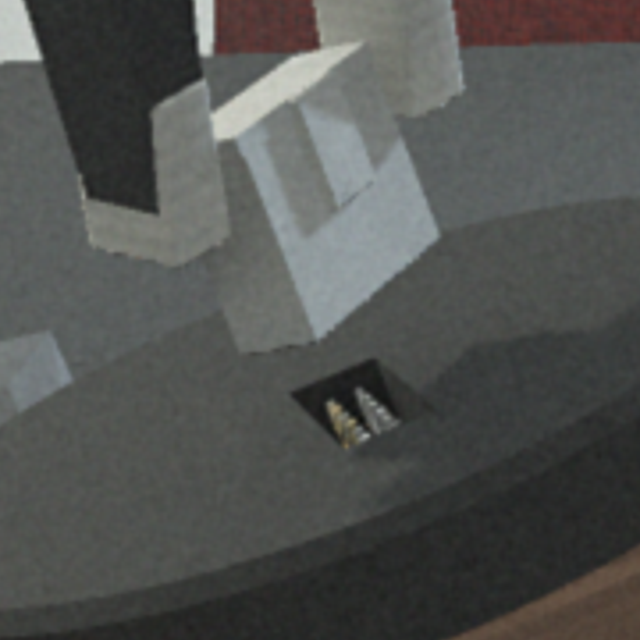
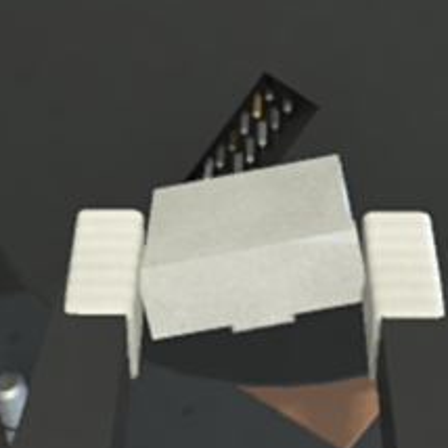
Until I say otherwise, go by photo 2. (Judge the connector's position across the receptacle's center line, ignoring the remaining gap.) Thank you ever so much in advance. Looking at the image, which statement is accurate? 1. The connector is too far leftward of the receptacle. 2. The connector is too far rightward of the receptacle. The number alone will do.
2

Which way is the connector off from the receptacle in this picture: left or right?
right

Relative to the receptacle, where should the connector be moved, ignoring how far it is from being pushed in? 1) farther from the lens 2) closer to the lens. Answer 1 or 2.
2

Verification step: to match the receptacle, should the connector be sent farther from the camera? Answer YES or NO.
NO

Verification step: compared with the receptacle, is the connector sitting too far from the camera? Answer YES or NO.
YES

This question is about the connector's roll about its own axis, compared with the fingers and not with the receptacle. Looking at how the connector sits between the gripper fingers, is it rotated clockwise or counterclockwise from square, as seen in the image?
Counterclockwise

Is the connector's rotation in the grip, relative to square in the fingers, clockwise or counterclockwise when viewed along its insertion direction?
Counterclockwise

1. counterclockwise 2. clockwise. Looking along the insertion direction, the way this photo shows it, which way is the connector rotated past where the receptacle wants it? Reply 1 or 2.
2

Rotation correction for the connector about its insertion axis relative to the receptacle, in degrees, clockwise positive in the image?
-43
